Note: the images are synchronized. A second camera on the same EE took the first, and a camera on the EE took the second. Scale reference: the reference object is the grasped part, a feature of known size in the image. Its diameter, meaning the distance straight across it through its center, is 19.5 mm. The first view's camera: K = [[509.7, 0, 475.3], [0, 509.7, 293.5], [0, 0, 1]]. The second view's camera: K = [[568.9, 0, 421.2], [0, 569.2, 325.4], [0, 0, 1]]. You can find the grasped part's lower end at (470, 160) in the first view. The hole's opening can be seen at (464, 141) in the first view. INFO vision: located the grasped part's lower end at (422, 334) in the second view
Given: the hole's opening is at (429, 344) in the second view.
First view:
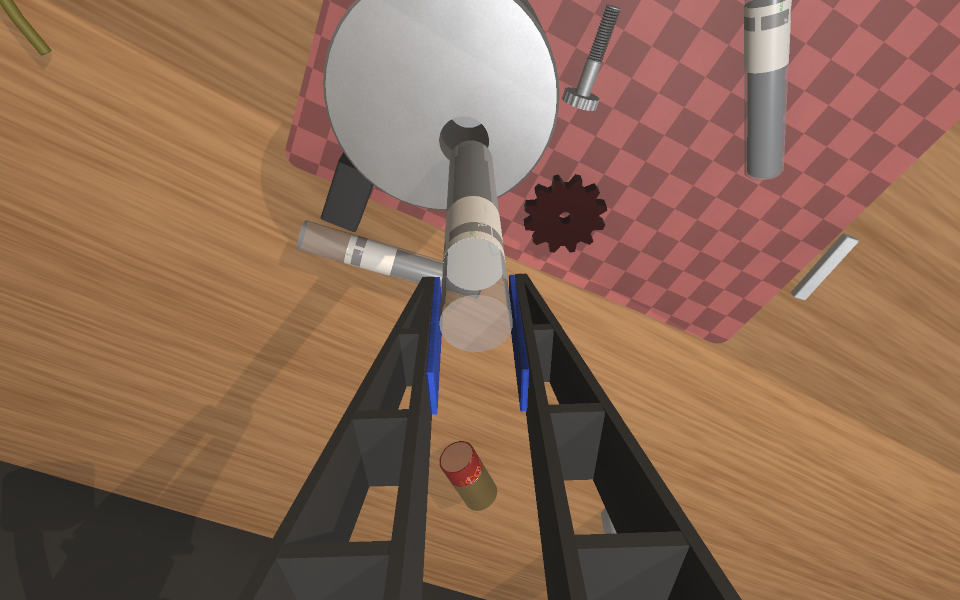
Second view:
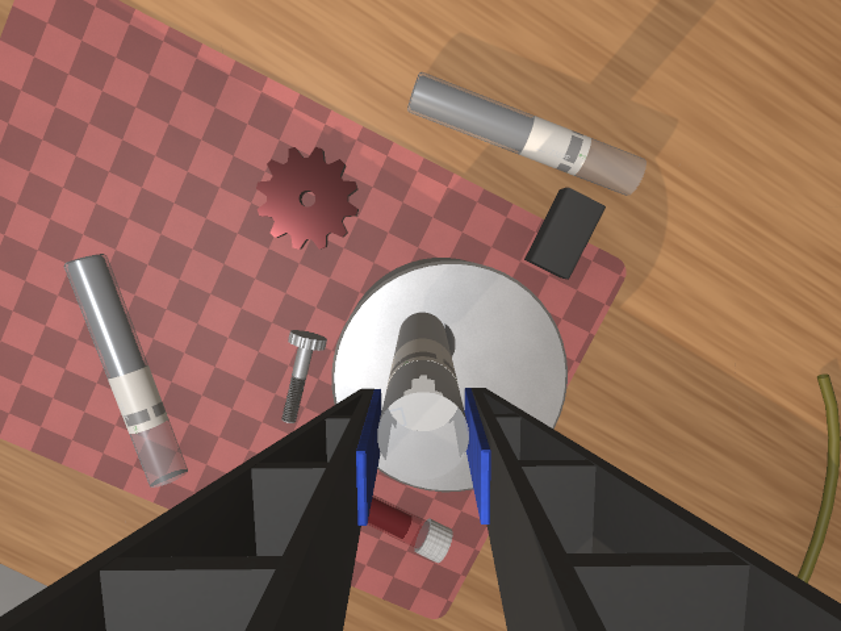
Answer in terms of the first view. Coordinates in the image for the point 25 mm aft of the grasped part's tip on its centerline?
(471, 182)

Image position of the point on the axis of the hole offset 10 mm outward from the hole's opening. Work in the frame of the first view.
(463, 149)

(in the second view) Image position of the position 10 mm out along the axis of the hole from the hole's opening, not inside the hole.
(430, 348)

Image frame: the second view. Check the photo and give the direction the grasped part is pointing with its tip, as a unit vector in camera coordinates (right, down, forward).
[0.00, -0.17, 0.99]

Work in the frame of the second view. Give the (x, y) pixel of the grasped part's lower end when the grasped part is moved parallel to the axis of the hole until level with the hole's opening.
(421, 331)

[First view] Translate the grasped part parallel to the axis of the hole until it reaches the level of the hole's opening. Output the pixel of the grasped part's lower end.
(471, 153)

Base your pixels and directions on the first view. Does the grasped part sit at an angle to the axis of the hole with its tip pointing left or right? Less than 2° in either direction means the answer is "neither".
Left

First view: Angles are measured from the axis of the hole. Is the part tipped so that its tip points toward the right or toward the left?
Its tip points toward the left.

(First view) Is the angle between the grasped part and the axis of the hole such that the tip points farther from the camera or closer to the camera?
Farther

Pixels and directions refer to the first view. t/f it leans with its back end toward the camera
true

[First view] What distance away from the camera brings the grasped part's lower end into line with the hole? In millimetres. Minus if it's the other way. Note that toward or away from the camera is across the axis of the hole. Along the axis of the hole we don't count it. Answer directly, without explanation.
-5.2

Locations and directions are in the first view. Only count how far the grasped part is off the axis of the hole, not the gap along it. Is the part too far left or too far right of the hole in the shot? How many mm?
Right, 4.1 mm

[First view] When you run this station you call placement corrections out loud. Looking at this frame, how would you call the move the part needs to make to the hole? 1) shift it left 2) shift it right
1
